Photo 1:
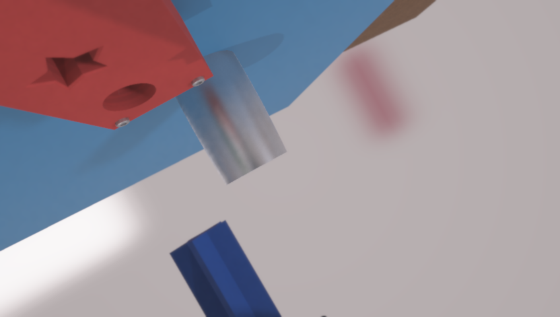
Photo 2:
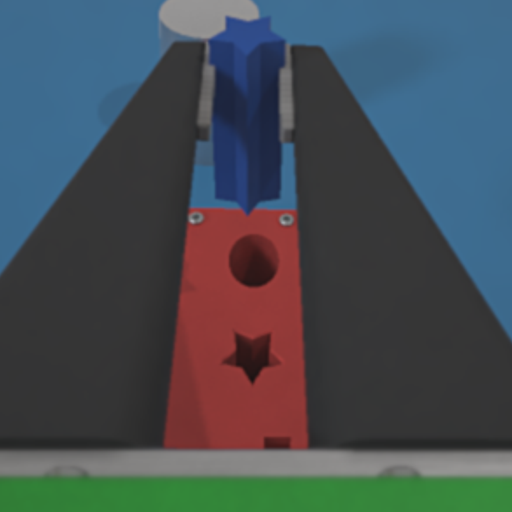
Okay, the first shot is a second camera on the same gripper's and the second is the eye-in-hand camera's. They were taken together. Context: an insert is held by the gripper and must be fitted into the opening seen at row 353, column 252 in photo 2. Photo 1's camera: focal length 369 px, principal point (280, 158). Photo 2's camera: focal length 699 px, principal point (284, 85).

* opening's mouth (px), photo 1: (71, 70)
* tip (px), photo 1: (199, 234)
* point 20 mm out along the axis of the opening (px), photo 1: (116, 152)
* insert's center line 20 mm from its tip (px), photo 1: (239, 302)
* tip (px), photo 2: (248, 191)
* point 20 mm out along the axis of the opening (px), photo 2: (255, 307)
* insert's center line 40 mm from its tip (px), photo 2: (247, 61)
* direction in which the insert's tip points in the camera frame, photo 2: [-0.03, 0.80, 0.60]
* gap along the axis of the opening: 45.1 mm
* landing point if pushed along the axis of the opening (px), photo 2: (244, 303)
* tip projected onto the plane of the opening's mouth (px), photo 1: (115, 81)
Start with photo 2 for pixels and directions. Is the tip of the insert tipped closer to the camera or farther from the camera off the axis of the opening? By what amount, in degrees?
farther, 1 degree
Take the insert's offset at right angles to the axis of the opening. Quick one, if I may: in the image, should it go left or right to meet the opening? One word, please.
right
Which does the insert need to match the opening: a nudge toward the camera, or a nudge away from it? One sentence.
It needs a nudge toward the camera.
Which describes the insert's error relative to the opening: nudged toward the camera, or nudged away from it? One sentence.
It's nudged away from the camera.
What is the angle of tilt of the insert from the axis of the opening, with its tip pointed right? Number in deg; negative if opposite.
2
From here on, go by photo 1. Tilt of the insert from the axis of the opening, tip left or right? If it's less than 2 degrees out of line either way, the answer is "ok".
ok
